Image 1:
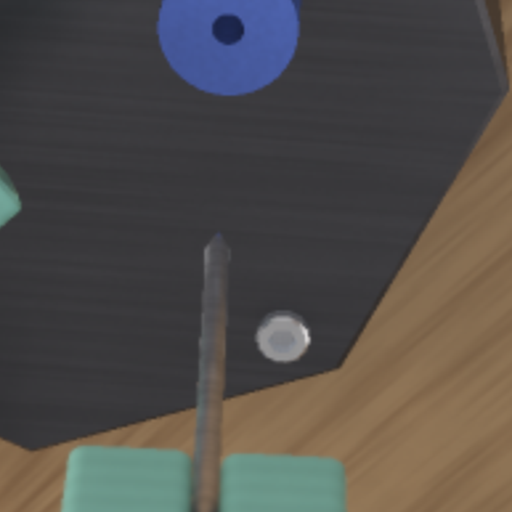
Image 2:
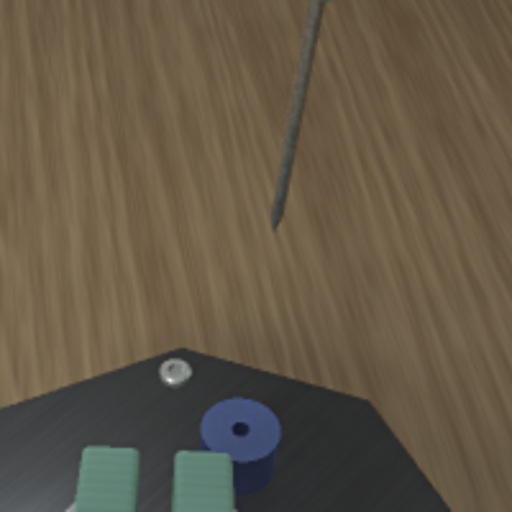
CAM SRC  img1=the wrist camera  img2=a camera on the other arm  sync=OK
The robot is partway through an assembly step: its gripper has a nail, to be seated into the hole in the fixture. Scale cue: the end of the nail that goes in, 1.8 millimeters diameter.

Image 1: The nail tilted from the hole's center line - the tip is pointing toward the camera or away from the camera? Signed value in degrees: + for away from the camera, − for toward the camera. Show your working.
Tip at (218, 234)
30 mm back along its center line: (208, 443)
If it were straight, that would be at (193, 436)
The difference has a component of 5.5 px away from the camera
At about 12.18 px/mm, that's 5.5 / 12.18 = 0.5 mm
Its back end leans asin(0.5 / 30) = 1° that way, so its tip points toward the camera
So: -1

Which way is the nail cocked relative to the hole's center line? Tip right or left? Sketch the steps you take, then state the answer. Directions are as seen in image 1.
Tip at (218, 234)
30 mm back along its center line: (208, 443)
If it were straight, that would be at (193, 436)
The difference has a component of 15.9 px right
At about 14.47 px/mm, that's 15.9 / 14.47 = 1.1 mm
Its back end leans asin(1.1 / 30) = 2° that way, so its tip points left
So: left
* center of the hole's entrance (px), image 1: (228, 29)
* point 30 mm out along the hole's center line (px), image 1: (208, 168)
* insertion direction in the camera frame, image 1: [0.07, -0.59, 0.80]
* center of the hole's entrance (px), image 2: (240, 429)
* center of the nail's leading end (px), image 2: (273, 231)
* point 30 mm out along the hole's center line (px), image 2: (258, 300)
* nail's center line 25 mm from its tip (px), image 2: (306, 58)
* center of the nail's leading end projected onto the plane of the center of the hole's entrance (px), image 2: (246, 424)
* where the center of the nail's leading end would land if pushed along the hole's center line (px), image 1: (243, 30)

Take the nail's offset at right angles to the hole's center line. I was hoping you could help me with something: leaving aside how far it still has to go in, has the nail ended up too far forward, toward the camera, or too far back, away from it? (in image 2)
back

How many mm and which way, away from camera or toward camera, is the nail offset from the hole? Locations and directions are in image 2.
1.3 mm away from the camera.
